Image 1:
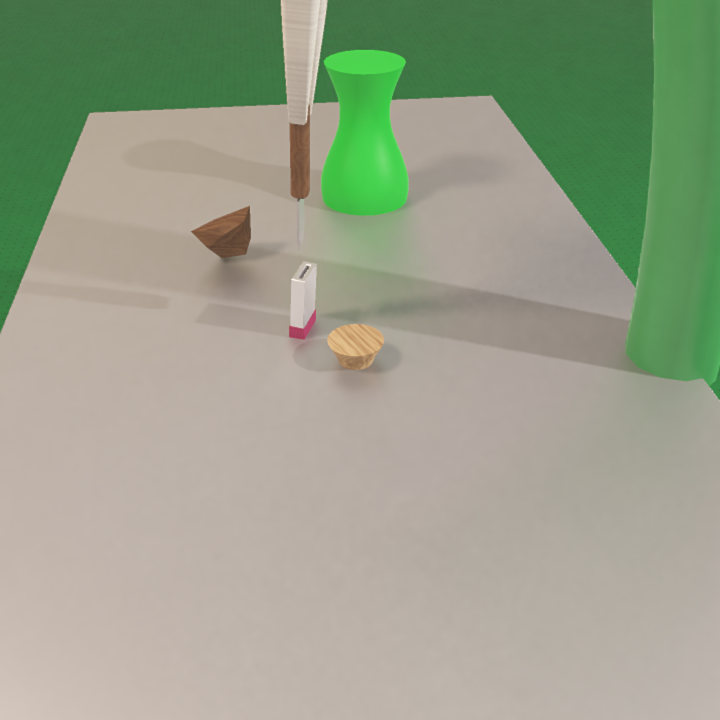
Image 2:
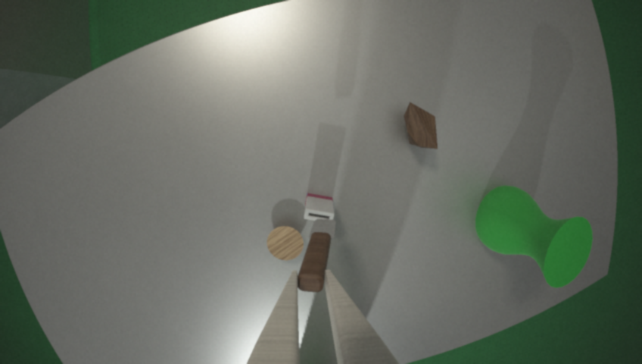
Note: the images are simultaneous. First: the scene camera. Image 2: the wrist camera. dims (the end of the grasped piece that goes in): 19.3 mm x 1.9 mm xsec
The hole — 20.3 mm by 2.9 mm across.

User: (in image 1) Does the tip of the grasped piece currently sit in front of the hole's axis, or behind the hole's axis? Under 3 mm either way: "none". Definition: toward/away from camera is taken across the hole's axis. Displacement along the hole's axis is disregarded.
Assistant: Behind
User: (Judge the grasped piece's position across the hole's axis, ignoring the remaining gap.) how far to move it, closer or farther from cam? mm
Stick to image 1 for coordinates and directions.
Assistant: closer, 6.4 mm
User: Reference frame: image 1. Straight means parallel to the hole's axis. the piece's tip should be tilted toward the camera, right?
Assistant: yes
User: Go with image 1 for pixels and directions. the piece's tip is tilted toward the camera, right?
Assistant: no
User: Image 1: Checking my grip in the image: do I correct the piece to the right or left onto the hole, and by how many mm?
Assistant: Right, 3.1 mm
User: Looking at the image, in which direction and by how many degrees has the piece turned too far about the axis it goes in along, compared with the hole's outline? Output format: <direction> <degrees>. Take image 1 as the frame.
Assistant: counterclockwise 9
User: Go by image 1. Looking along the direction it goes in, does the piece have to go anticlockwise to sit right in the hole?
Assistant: No
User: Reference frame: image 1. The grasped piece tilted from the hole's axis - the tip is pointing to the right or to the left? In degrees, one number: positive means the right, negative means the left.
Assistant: 2
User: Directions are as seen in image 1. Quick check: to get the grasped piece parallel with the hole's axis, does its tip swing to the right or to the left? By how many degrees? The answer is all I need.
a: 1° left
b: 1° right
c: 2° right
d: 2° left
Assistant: d
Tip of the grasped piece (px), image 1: [300, 244]
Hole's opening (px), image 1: [304, 271]
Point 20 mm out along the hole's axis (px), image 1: [305, 247]
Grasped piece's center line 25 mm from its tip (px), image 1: [300, 215]
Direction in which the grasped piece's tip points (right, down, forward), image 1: [-0.04, 0.73, 0.68]
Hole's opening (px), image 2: [319, 216]
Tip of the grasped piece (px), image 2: [325, 219]
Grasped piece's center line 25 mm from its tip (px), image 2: [323, 230]
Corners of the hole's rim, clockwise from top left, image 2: [308, 213], [329, 216], [329, 219], [308, 215]
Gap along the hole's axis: 19.3 mm
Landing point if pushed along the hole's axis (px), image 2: [325, 212]
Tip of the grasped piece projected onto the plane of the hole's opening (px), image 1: [300, 266]
